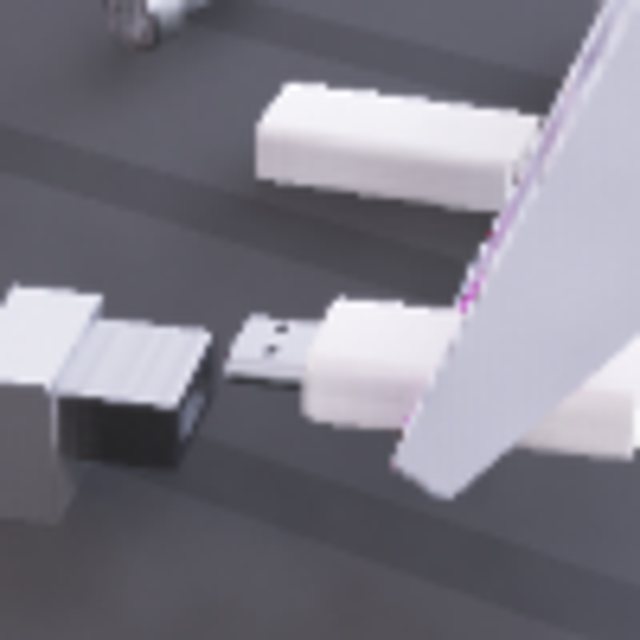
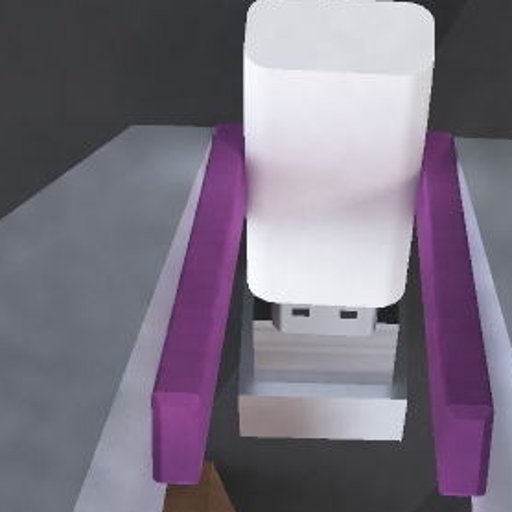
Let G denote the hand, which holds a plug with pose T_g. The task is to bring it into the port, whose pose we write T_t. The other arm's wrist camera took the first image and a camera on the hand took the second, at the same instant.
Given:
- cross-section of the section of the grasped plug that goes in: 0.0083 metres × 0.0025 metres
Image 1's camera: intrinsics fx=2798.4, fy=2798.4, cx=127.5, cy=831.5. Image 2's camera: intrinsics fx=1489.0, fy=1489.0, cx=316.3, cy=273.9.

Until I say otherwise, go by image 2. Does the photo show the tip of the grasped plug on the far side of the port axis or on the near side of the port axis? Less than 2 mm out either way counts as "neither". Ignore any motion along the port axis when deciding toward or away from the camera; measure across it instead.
near side
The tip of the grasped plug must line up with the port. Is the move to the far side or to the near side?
far side
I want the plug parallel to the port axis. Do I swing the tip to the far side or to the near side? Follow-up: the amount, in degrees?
0 degrees
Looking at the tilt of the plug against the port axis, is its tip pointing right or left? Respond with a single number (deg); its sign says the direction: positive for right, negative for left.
0
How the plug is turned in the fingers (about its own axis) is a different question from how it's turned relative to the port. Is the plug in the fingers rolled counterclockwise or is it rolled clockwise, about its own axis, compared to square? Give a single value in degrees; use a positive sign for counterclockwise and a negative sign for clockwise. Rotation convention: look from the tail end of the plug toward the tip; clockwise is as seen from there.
0
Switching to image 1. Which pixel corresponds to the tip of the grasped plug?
(236, 348)
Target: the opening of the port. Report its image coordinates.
(195, 401)
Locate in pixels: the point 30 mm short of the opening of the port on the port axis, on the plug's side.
(558, 446)
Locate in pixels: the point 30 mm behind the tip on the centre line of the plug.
(607, 393)
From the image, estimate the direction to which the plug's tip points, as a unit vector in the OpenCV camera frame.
[-0.96, -0.16, 0.24]
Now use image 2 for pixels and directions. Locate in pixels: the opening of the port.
(326, 290)
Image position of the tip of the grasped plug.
(324, 322)
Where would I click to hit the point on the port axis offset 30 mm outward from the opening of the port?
(338, 41)
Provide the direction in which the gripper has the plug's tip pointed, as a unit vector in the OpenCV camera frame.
[-0.03, 0.56, 0.83]
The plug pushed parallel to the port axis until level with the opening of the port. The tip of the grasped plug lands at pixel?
(322, 345)
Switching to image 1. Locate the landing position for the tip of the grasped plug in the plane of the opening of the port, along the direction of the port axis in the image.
(195, 343)
